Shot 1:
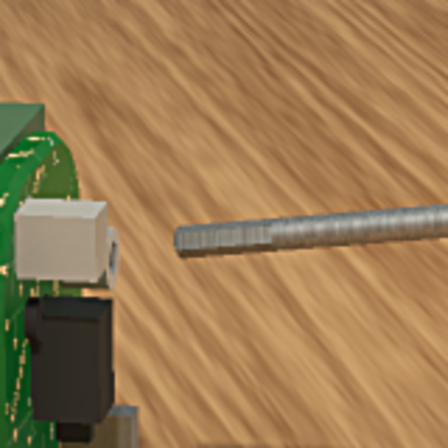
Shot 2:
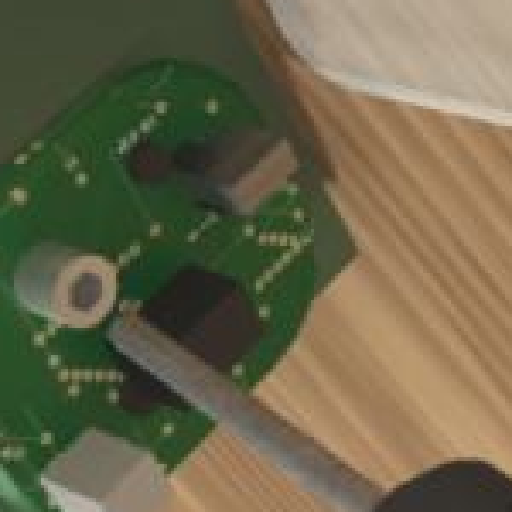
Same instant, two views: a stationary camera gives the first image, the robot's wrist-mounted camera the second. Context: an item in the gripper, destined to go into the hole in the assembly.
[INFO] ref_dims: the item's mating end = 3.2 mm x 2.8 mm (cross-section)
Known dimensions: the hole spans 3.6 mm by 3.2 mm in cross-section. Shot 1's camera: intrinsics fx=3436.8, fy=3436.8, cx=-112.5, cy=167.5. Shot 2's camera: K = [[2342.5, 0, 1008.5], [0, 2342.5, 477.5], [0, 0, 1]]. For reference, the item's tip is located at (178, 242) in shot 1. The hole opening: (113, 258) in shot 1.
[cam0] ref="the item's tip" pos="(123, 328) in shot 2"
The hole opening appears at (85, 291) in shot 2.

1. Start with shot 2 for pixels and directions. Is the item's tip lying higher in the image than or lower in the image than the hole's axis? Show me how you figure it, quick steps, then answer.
Tip at (123, 328), hole at (85, 291)
Gap along the axis ≈ 6.5 mm
Pushed straight in, it lands at (68, 308)
Its miss has a component of 21.1 px down in the image
Scale that way ≈ 12.31 px/mm
Offset = 21.1 / 12.31 = 1.7 mm
Final answer: lower
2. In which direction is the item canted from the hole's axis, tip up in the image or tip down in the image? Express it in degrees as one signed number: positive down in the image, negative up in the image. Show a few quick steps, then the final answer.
Tip at (123, 328)
20 mm back along its center line: (282, 443)
If it were straight, that would be at (303, 396)
The difference has a component of 51.0 px down in the image
At about 13.15 px/mm, that's 51.0 / 13.15 = 3.9 mm
Its tail end leans asin(3.9 / 20) = 11° that way, so its tip points up in the image
Final answer: -11
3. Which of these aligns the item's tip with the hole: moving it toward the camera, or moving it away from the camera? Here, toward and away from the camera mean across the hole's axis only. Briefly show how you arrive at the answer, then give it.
Shot 2: tip at (123, 328), hole at (85, 291)
Shot 1: tip at (178, 242), hole at (113, 258)
Let g be the gap along the axis, d the offset away from shot 2's camera, and s the offset downward in shot 2
s ≈ 1.7 mm
In shot 2 it looks 3.6 mm out along the axis: 0.67 g + 0.74 d = 3.6
In shot 1 it looks 6.2 mm out along the axis: 0.98 g - 0.14 d - 0.16 s = 6.2
Solving: g = 6.5 mm, d = -1.0 mm
Final answer: away
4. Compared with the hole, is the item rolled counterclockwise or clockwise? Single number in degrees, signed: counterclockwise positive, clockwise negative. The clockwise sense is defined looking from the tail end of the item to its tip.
-18
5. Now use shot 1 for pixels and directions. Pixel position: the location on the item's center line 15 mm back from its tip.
(326, 230)
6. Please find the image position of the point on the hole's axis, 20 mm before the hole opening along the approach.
(316, 269)
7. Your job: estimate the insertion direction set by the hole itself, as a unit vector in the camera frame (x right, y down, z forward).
[-0.96, -0.04, 0.27]
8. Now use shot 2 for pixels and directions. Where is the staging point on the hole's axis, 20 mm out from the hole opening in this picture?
(260, 356)
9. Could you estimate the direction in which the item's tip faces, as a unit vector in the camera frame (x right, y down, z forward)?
[-0.77, -0.46, 0.43]
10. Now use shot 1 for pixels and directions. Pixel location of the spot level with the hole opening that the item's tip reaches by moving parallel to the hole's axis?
(112, 239)
